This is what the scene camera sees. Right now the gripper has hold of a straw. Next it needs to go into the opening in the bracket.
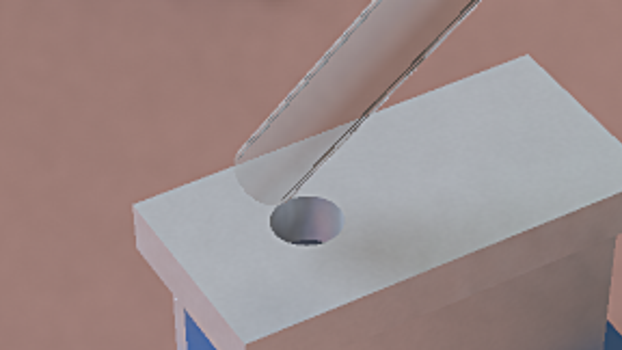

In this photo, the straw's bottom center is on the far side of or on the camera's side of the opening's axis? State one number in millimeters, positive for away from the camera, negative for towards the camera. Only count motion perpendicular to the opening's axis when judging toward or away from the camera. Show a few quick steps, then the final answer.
Bottom at (265, 174), opening at (307, 220)
Gap along the axis ≈ 12.4 mm
Pushed straight in, it lands at (268, 256)
Its miss has a component of 34.2 px towards the camera
Scale that way ≈ 5.57 px/mm
Offset = 34.2 / 5.57 = 6.1 mm
Answer: -6.1

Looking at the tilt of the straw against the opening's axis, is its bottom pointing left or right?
Left

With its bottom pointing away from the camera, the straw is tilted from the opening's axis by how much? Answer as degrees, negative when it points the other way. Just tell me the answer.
17

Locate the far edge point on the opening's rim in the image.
(306, 196)

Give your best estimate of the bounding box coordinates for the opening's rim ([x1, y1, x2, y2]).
[269, 196, 344, 245]

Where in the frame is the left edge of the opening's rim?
(269, 221)

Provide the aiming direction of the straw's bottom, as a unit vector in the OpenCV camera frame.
[-0.46, 0.34, 0.82]

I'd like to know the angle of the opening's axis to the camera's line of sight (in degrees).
49°

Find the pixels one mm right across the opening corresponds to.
8.3

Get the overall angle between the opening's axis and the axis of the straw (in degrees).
34°
